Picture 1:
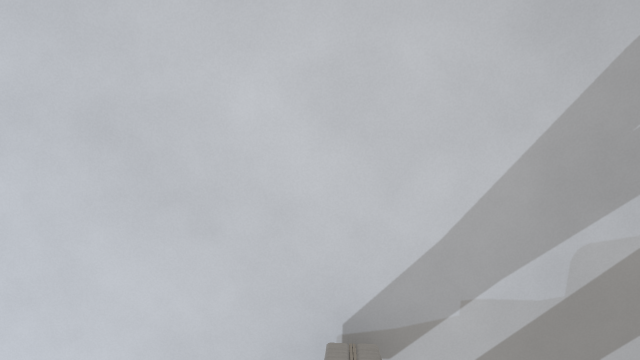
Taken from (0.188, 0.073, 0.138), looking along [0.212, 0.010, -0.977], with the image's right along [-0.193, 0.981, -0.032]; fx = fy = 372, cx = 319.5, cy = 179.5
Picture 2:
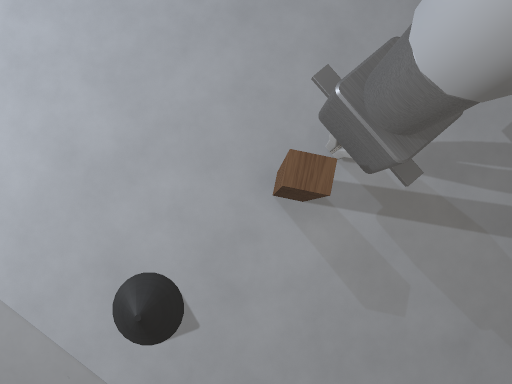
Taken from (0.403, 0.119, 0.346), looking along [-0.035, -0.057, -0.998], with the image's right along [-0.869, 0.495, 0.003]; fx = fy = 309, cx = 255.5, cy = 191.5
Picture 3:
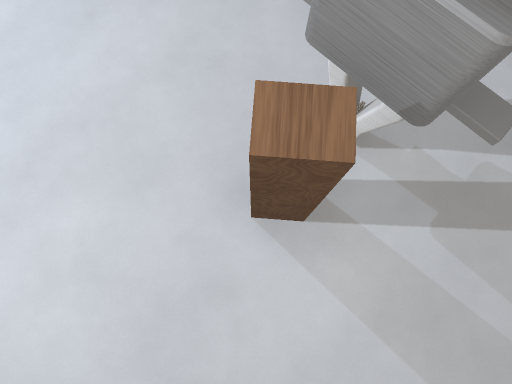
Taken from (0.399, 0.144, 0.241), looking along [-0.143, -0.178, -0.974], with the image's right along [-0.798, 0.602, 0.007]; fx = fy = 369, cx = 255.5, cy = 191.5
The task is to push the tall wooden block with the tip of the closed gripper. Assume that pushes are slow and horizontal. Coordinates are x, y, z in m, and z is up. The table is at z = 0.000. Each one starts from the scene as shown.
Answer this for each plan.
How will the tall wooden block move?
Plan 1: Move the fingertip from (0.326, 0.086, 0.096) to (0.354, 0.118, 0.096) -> It starts to tip over.
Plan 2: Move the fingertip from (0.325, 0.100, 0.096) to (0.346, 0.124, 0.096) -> It starts to tip over.
